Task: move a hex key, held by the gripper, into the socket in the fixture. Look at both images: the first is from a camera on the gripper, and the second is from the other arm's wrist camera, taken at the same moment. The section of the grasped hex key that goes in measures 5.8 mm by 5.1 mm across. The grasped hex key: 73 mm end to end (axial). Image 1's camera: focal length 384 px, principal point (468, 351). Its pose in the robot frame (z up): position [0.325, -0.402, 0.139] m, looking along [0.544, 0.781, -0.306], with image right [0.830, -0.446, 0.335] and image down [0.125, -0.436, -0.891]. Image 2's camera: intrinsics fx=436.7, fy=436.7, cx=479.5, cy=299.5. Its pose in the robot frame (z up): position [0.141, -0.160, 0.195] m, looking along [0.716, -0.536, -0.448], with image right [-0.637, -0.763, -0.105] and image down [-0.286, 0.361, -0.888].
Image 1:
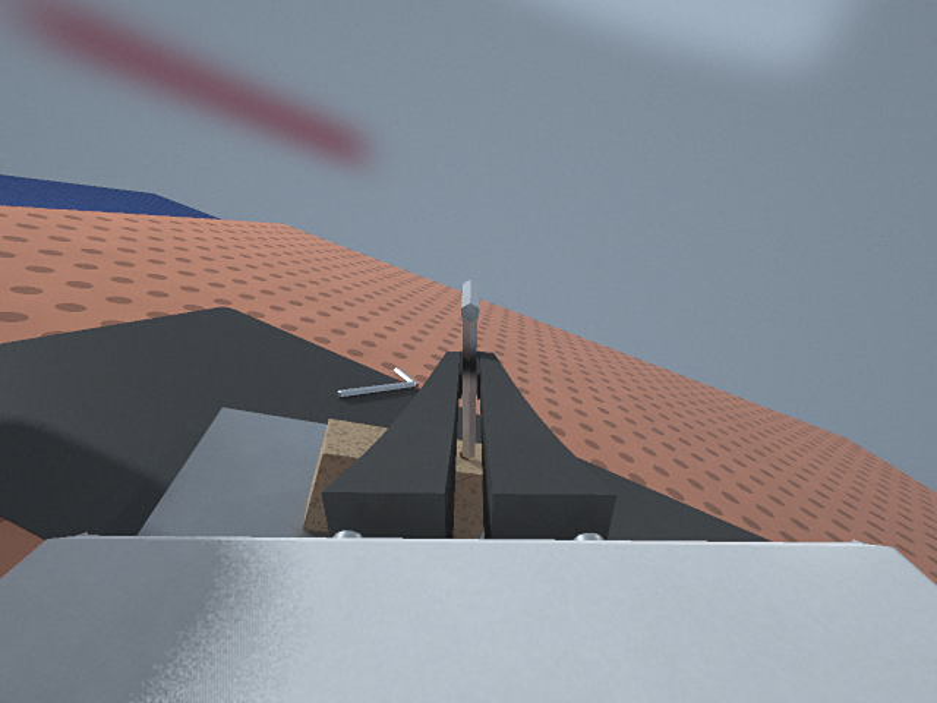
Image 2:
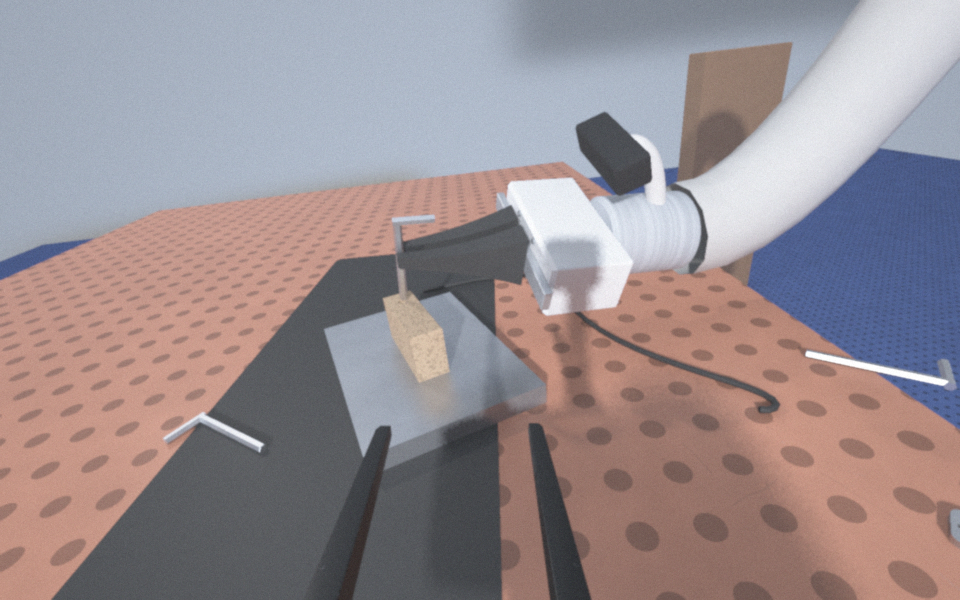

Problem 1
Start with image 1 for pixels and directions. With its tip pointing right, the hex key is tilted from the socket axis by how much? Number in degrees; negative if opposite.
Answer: 17
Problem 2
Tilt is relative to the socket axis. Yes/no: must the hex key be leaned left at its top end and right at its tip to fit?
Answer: no
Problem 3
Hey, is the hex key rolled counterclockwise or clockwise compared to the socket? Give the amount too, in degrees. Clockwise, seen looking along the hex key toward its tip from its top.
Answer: Hard to tell from this view: probably between 18 degrees clockwise and 13 degrees counterclockwise. I'd look again from closer, or from another side.
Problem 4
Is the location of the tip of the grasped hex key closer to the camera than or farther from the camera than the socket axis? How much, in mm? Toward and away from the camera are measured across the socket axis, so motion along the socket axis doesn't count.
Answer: closer, 1.3 mm
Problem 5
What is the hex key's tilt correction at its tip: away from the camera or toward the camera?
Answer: The tip needs 10° toward the camera.
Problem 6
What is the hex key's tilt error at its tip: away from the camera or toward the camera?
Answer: The tip is off by 10° away from the camera.
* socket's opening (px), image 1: (465, 455)
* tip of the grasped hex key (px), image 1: (469, 454)
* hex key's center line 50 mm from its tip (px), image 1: (469, 345)
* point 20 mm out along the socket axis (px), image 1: (482, 416)
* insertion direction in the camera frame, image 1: [-0.34, 0.89, 0.31]
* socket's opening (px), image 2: (402, 301)
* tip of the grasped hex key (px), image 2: (403, 298)
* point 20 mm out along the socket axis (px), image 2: (397, 277)
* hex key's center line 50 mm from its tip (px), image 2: (399, 246)
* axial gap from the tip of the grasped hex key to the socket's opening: 1.9 mm
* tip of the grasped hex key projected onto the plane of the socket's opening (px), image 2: (404, 300)
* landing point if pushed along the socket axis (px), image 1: (467, 458)
